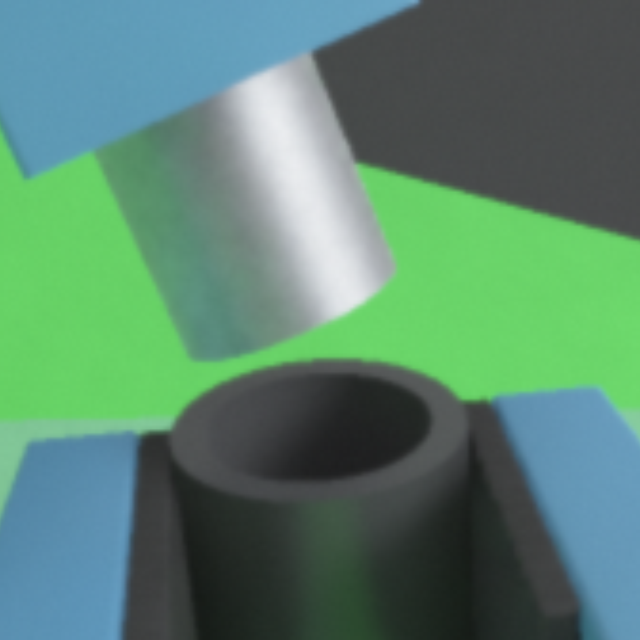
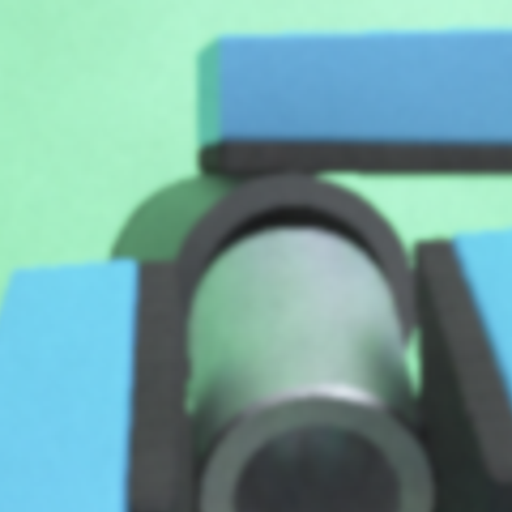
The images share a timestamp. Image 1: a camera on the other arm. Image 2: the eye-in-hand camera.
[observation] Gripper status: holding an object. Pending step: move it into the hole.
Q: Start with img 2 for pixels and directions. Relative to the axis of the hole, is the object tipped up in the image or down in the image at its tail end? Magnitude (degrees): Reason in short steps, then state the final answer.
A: Tip at [292, 326]
20 mm back along its center line: [309, 445]
If it were straight, that would be at [374, 349]
The difference has a component of 110.2 px down in the image
At about 15.86 px/mm, that's 110.2 / 15.86 = 6.9 mm
Its tail end leans asin(6.9 / 20) = 20° that way, so its tip points up in the image
So: Down, 20°
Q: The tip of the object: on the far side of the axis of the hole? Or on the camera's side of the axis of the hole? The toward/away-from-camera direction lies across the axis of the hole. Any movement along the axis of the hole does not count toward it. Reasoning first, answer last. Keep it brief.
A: Img 2: tip at [292, 326], hole at [294, 304]
Img 1: tip at [291, 310], hole at [318, 424]
Let g be the gap along the axis, d the offset away from img 2's camera, and s the offset downward in img 2
s ≈ 1.6 mm
In img 2 it looks 0.3 mm out along the axis: 0.27 g + 0.96 d - 0.02 s = 0.3
In img 1 it looks 7.6 mm out along the axis: 0.88 g - 0.46 d + 0.1 s = 7.6
Solving: g = 7.5 mm, d = -1.8 mm
So: Camera's side
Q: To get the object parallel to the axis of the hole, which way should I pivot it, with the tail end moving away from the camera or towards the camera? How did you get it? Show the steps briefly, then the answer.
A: Tip at [292, 326]
20 mm back along its center line: [309, 445]
If it were straight, that would be at [374, 349]
The difference has a component of 32.1 px towards the camera
At about 15.13 px/mm, that's 32.1 / 15.13 = 2.1 mm
Its tail end leans asin(2.1 / 20) = 6° that way, so its tip points away from the camera
So: Away
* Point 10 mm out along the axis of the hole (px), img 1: [306, 285]
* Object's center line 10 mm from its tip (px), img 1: [228, 166]
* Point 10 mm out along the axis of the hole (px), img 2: [330, 313]
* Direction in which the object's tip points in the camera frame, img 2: [-0.06, -0.43, 0.90]
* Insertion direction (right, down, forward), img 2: [-0.27, -0.12, 0.96]
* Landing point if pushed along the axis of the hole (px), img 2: [267, 319]
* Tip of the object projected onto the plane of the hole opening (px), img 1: [300, 411]
